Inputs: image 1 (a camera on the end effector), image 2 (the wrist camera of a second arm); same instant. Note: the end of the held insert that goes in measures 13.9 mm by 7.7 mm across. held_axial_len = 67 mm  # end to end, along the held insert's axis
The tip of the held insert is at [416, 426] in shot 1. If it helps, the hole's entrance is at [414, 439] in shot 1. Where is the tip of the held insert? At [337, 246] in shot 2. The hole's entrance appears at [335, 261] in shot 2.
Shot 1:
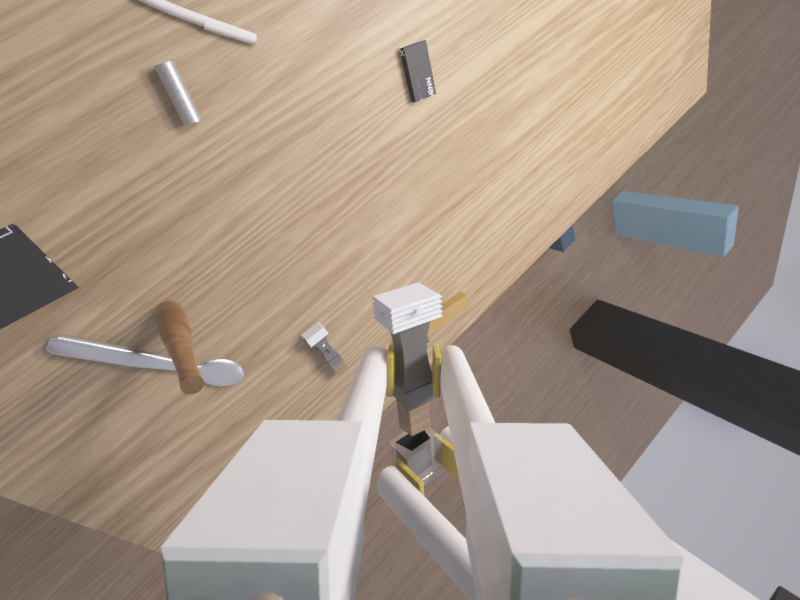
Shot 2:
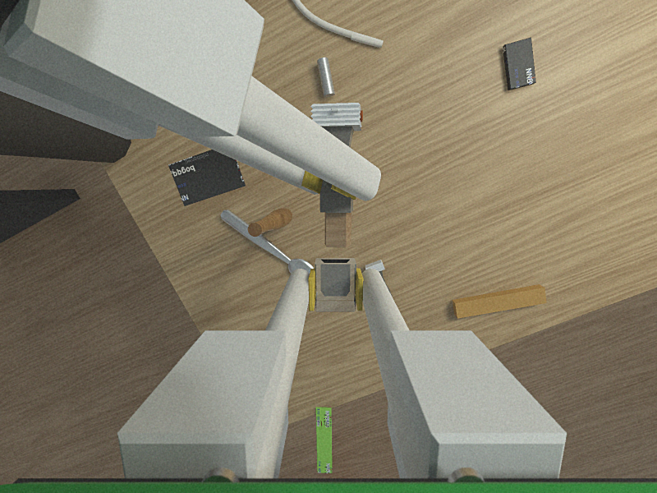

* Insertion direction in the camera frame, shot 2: [0.00, 0.98, 0.20]
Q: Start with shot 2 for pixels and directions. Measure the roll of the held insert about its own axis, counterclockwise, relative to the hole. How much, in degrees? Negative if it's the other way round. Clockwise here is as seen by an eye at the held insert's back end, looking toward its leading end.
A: -8
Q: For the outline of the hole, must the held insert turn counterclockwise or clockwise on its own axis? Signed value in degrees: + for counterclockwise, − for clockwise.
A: 8
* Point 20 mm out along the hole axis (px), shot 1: [411, 405]
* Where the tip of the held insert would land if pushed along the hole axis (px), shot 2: [336, 261]
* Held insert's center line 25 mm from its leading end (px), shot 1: [413, 382]
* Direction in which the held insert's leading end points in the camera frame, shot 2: [0.00, 0.98, 0.20]
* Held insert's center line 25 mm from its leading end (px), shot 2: [337, 196]
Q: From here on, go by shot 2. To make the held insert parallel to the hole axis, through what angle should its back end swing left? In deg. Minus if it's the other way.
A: 0
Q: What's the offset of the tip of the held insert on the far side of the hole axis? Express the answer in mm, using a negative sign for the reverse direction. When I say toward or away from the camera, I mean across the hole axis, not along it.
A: -1.5
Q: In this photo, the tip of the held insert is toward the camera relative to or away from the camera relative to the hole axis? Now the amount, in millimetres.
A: 1.5 mm toward
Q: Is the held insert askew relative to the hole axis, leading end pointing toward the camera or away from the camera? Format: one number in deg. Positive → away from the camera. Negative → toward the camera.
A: 0
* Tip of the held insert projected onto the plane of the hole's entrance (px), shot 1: [417, 439]
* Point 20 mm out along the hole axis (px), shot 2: [335, 222]
